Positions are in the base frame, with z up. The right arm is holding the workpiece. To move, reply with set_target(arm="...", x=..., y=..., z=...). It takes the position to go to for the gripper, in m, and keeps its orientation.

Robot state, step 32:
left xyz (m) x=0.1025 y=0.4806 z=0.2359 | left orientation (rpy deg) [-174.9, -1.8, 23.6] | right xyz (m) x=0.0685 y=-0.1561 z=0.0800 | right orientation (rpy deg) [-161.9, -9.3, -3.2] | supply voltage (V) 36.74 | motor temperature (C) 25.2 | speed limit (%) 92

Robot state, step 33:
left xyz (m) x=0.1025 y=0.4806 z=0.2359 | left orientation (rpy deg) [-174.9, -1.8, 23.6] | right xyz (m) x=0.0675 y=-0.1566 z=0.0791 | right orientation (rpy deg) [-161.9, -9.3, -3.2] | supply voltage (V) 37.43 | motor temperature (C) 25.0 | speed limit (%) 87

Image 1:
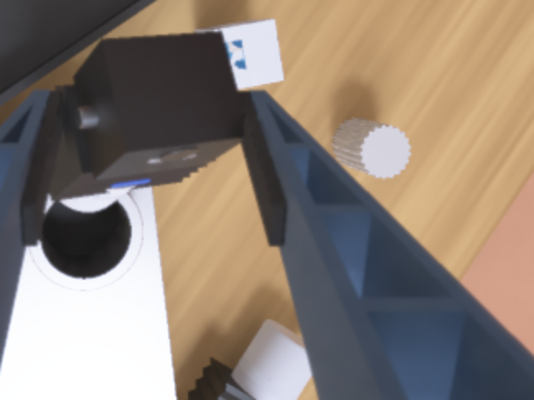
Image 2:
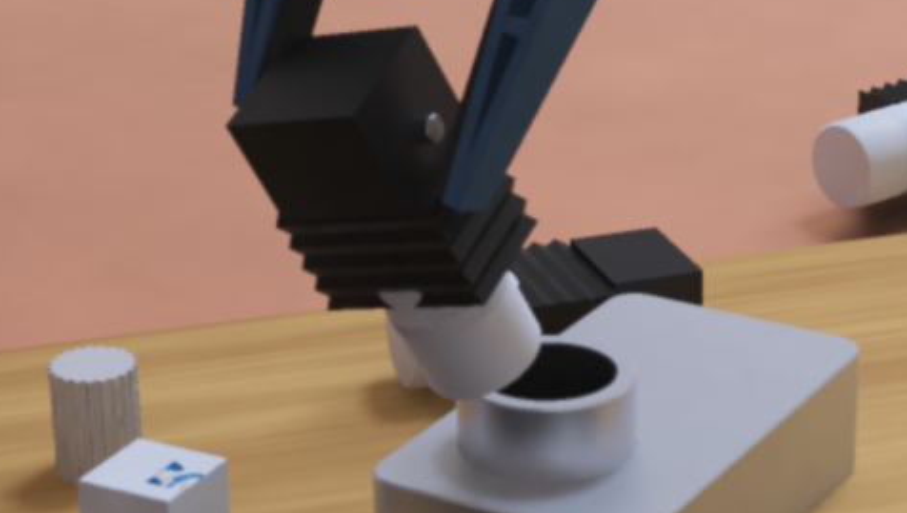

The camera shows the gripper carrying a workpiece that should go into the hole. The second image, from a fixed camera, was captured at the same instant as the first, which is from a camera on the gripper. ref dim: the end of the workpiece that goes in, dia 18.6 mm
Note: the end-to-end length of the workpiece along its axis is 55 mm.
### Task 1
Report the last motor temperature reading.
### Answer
25.0 C
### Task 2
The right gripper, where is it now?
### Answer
x=0.0675 y=-0.1566 z=0.0791
